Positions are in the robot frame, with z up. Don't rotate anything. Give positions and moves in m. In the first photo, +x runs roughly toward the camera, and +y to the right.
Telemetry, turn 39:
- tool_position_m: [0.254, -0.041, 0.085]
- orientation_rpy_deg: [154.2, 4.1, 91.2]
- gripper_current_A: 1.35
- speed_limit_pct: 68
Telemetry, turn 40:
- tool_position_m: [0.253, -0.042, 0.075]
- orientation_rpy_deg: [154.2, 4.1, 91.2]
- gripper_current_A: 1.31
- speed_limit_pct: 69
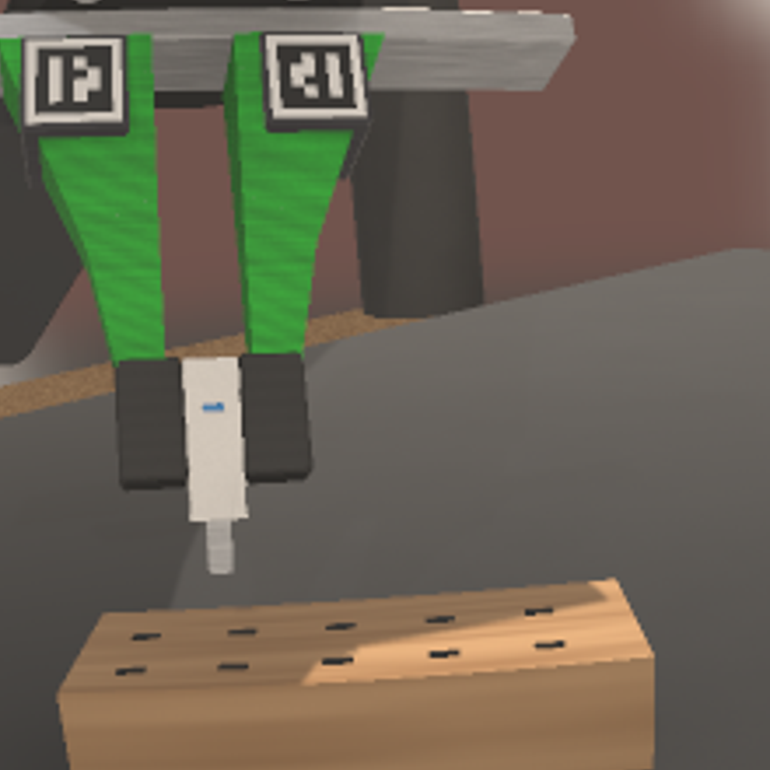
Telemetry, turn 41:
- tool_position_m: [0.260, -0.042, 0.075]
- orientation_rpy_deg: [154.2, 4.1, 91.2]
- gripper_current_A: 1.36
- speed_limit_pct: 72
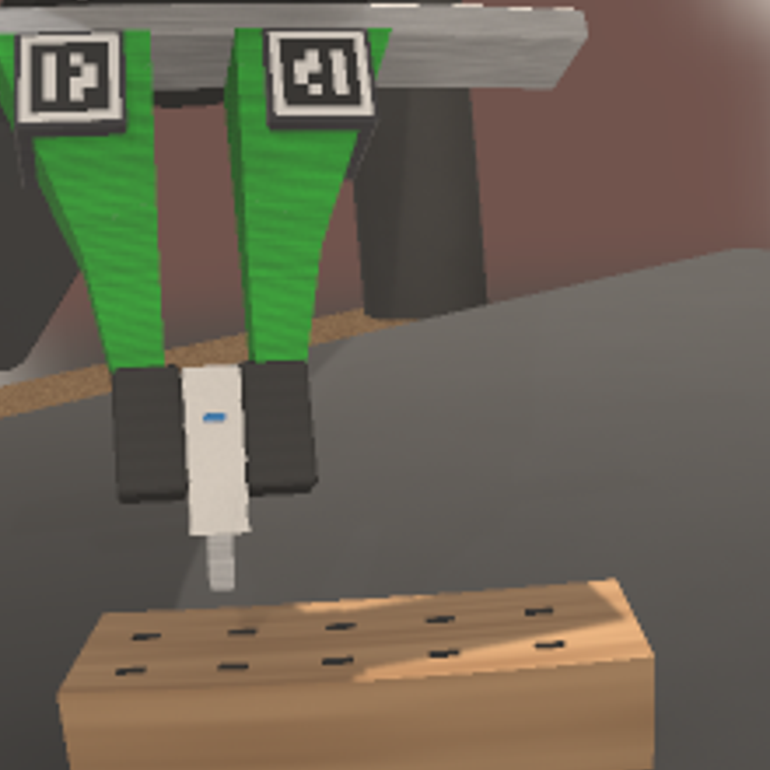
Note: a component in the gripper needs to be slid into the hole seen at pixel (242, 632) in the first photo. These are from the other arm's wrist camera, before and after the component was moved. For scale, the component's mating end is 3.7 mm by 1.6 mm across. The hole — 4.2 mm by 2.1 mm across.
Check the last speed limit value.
72%
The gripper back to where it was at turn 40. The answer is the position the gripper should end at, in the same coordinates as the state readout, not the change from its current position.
[0.253, -0.042, 0.075]
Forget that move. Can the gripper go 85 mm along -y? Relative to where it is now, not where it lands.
[0.000, -0.085, 0.000]
